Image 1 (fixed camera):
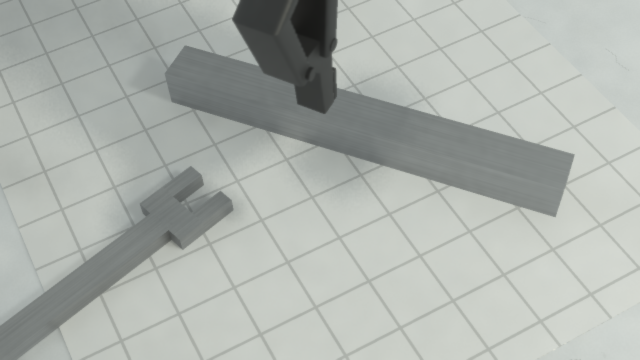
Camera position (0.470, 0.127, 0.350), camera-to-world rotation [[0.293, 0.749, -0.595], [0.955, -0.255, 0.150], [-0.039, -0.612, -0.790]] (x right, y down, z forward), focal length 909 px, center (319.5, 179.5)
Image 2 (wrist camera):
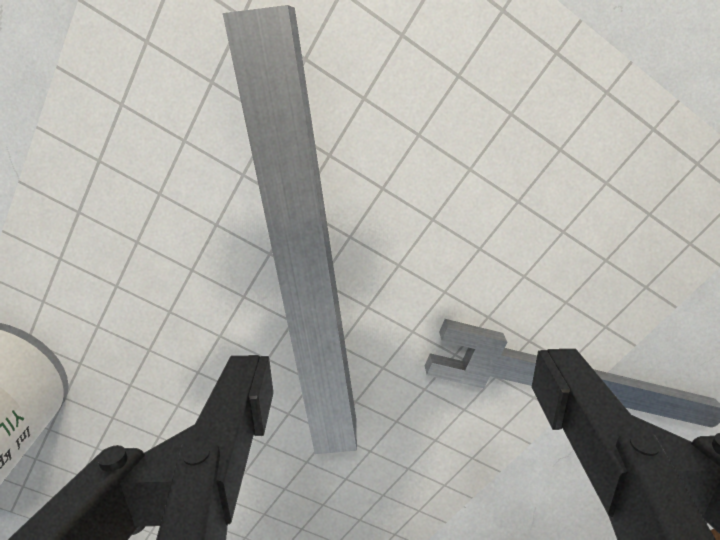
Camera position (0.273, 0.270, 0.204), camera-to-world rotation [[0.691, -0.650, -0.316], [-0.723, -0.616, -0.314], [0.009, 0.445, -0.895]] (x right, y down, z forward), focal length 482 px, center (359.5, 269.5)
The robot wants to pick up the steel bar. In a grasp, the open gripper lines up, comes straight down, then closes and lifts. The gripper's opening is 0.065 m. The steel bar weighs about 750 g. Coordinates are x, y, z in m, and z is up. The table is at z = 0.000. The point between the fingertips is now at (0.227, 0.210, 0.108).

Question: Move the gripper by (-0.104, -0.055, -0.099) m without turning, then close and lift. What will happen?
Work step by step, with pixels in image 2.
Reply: Open fingertips: (257, 426) and (378, 423)
Their height above the table: 0.009 m
Way in: clear.
The fingers overlap it by 0.012 m from their tips.
Width at the pads: 0.022 m
Once gripped, the pads press on it head-on.
Weight: about 750 g
Center of mass: (306, 268), 0.094 m horizontally from the middle of where it's gripped
That's more twist than the pads can resist.
Answer: It swings in the fingers, since they grip too far from its center of mass.

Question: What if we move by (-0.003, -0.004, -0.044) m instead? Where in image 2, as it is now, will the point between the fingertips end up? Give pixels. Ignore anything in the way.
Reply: (392, 300)

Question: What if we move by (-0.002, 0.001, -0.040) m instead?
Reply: (386, 295)

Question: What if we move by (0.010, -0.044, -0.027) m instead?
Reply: (513, 374)

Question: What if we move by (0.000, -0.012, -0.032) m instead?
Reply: (420, 328)

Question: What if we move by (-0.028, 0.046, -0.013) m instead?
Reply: (196, 303)

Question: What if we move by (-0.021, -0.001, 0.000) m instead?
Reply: (348, 419)

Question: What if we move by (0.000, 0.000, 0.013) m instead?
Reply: (408, 409)

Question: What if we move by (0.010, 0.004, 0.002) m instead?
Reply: (422, 341)
